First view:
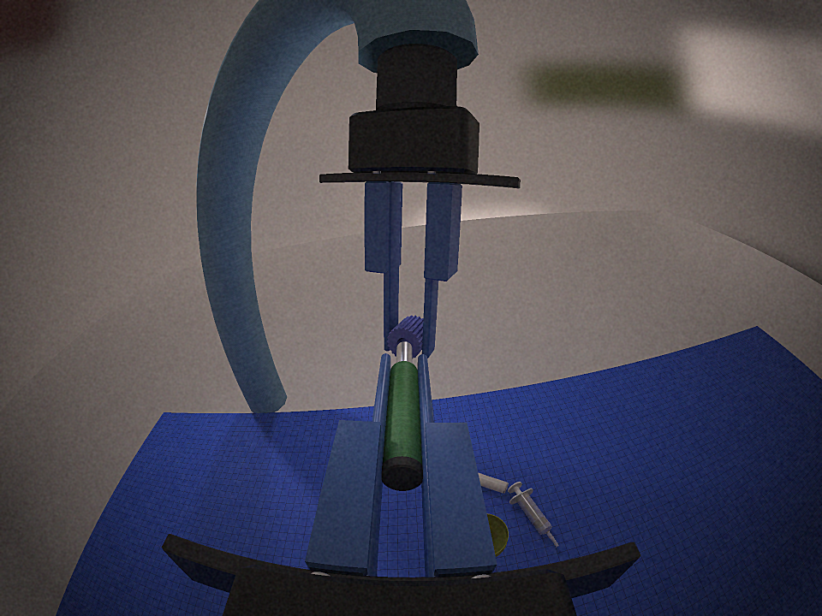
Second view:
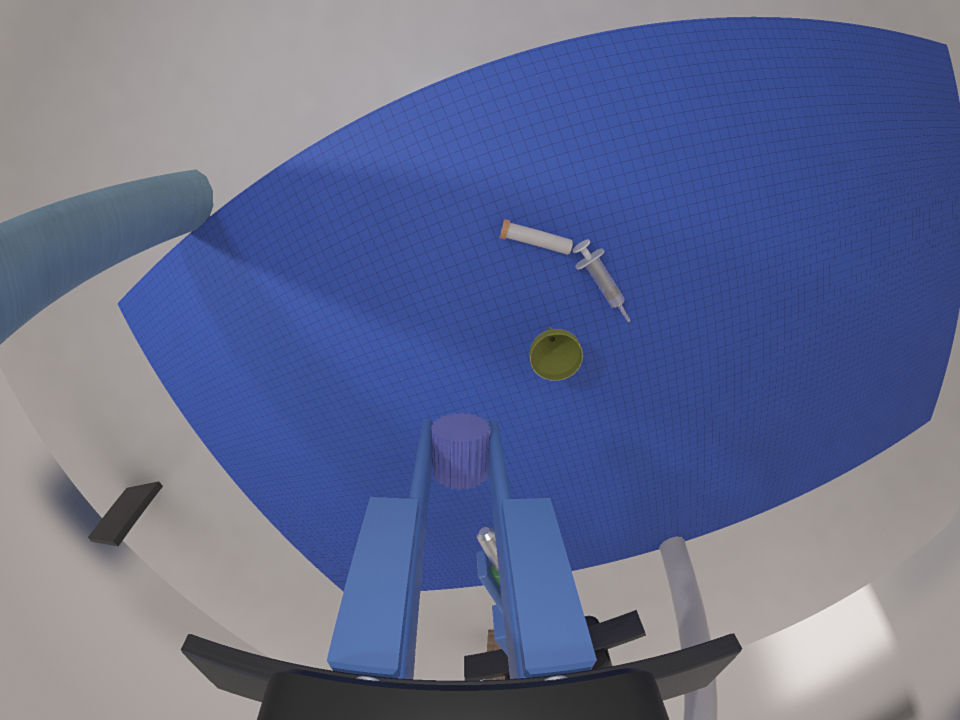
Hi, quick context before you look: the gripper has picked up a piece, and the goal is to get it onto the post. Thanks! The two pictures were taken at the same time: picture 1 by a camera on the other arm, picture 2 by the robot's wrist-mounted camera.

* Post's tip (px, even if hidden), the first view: (404, 346)
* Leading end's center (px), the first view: (403, 344)
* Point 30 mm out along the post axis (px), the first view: (404, 326)
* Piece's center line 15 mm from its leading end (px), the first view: (411, 335)
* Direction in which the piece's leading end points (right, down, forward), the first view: [-0.36, 0.32, -0.88]
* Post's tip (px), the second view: (484, 531)
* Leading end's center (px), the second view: (460, 472)
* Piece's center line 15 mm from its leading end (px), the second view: (460, 444)
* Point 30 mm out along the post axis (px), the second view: (460, 484)
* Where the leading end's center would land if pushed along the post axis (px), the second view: (481, 514)
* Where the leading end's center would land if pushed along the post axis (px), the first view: (402, 364)
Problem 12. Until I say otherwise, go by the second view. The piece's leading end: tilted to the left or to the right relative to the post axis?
Left
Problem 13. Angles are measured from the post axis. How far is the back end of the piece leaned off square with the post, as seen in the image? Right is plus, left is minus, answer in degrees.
20.6°
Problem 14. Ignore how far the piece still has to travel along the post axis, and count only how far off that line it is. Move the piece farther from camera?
No
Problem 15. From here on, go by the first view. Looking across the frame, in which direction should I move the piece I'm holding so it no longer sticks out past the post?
To the right.
